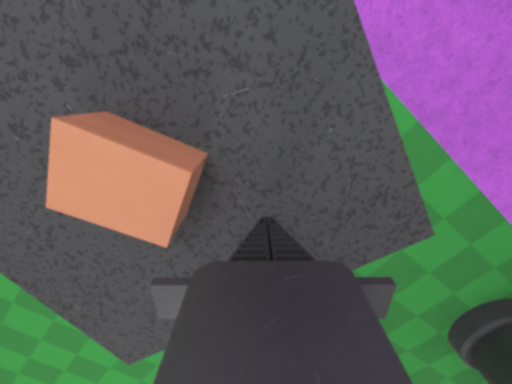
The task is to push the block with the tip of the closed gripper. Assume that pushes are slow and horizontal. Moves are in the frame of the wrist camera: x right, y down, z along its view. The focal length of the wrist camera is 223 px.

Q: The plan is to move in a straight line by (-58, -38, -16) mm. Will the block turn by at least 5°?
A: Yes.

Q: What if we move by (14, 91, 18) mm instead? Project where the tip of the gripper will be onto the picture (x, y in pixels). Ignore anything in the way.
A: (281, 327)

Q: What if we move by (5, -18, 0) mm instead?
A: (272, 201)
